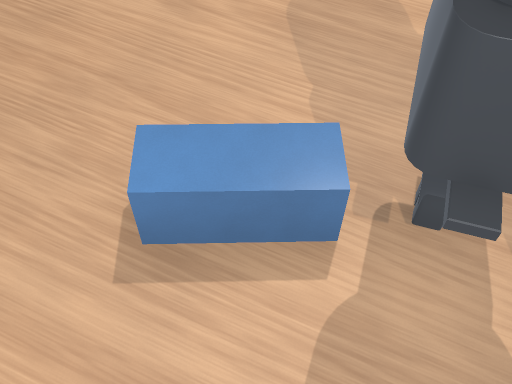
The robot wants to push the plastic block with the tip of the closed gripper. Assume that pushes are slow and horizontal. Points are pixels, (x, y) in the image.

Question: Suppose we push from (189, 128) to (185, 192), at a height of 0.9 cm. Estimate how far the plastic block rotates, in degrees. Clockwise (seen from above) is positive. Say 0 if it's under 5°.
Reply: -28
